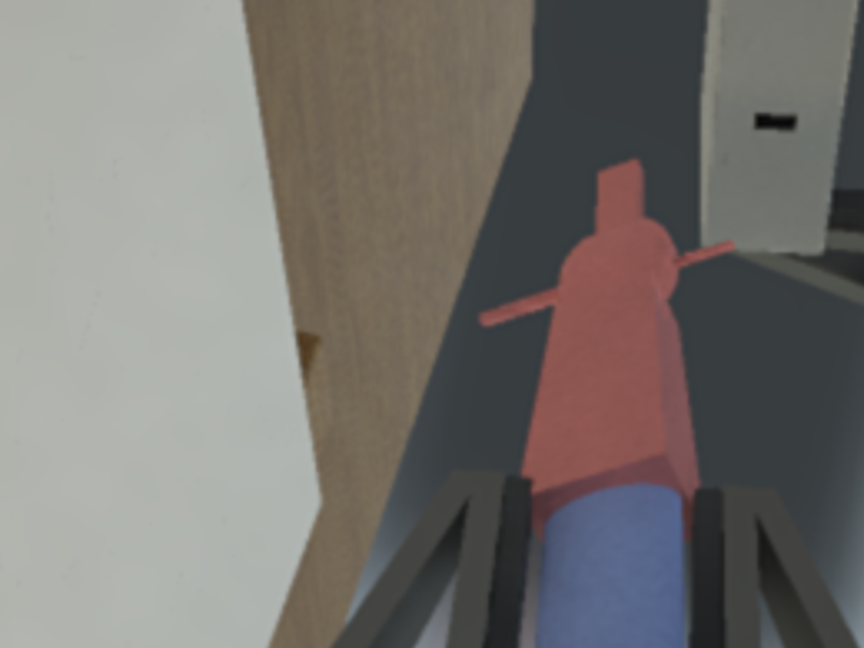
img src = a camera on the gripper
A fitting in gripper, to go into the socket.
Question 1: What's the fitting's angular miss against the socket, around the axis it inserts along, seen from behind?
25 degrees counterclockwise
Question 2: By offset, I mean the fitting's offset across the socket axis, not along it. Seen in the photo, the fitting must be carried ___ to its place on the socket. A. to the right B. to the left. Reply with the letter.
A
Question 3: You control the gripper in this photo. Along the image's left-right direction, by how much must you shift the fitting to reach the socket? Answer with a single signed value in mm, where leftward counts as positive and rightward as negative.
-14.2 mm
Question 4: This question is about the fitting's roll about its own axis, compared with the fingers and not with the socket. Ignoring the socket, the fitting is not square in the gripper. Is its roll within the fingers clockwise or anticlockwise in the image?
Anticlockwise
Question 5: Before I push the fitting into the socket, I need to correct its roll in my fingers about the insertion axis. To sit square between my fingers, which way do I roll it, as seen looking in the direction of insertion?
Clockwise
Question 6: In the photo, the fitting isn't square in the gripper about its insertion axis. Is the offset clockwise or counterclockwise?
Counterclockwise
